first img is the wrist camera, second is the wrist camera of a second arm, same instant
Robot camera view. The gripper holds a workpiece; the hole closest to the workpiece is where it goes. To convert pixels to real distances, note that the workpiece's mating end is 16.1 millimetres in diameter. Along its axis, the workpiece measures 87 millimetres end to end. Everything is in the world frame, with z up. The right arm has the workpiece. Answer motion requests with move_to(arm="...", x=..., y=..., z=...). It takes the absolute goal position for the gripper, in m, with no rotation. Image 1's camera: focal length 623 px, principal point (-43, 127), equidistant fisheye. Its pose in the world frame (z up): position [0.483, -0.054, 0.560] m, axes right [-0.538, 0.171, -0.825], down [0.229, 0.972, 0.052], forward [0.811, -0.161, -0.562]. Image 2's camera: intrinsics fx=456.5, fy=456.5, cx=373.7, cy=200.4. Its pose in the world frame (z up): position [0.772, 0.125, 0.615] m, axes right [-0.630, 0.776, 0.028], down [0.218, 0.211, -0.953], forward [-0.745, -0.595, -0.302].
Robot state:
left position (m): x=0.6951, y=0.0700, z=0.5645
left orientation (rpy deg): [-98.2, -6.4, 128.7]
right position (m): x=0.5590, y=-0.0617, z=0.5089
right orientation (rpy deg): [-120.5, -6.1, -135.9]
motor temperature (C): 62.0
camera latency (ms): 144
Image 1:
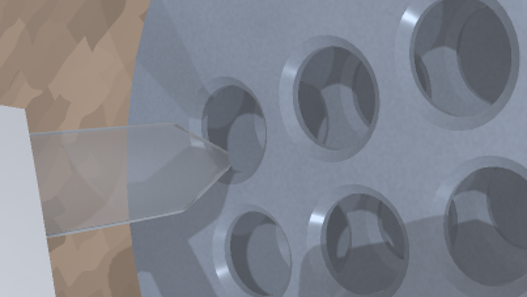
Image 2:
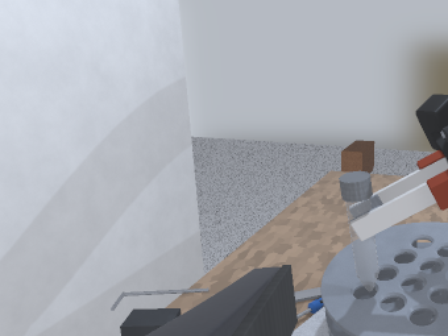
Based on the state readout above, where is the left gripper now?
x=0.6951, y=0.0700, z=0.5645
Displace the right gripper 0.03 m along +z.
move_to(arm="right", x=0.5590, y=-0.0617, z=0.5389)
